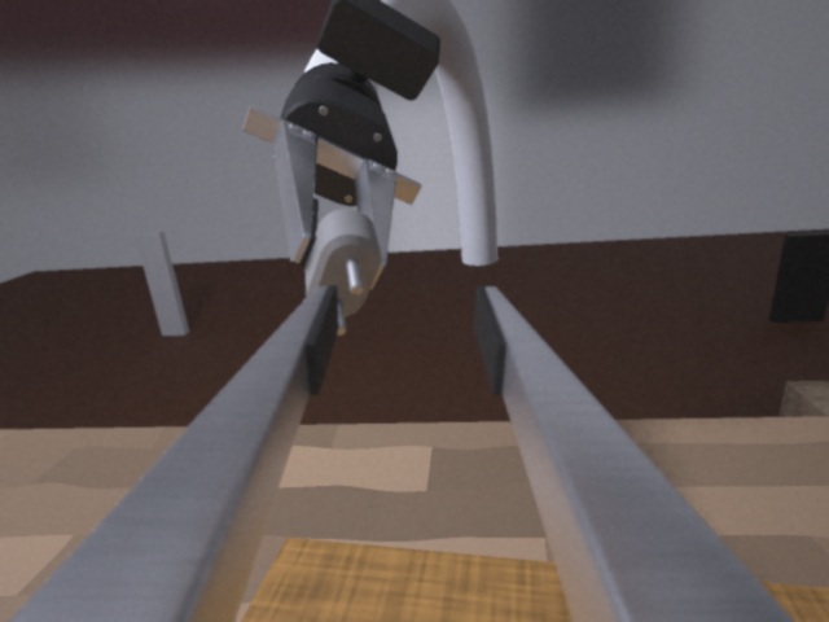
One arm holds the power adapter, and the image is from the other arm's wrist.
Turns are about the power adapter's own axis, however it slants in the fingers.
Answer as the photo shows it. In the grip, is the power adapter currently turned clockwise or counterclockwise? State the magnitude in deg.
counterclockwise, 6°
